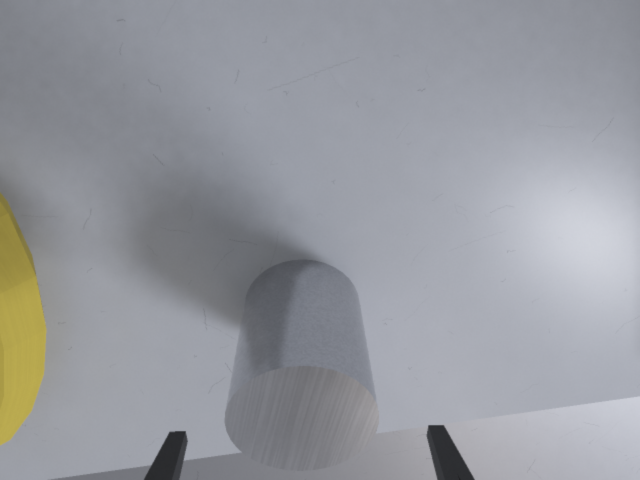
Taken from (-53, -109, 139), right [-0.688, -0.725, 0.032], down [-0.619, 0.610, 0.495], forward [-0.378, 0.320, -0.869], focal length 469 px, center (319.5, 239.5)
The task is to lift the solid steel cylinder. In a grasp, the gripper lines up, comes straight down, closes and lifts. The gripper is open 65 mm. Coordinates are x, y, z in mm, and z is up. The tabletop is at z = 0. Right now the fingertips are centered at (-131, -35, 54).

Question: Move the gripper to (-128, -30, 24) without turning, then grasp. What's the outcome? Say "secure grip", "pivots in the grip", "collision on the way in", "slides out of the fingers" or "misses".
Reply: secure grip
